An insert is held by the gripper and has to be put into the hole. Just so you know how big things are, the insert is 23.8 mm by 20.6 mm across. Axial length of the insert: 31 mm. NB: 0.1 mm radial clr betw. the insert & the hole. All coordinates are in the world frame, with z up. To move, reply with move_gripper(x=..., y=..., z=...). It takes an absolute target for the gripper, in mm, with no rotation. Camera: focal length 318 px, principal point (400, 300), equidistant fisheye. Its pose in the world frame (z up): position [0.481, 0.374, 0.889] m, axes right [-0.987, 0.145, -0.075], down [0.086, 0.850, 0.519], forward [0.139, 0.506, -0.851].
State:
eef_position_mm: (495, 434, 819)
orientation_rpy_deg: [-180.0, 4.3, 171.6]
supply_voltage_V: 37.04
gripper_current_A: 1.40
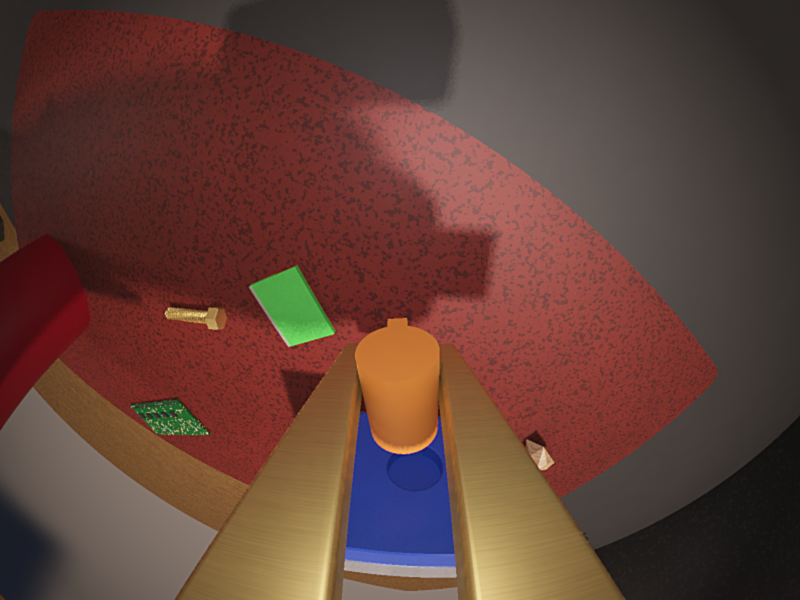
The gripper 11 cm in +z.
move_gripper(x=495, y=434, z=929)
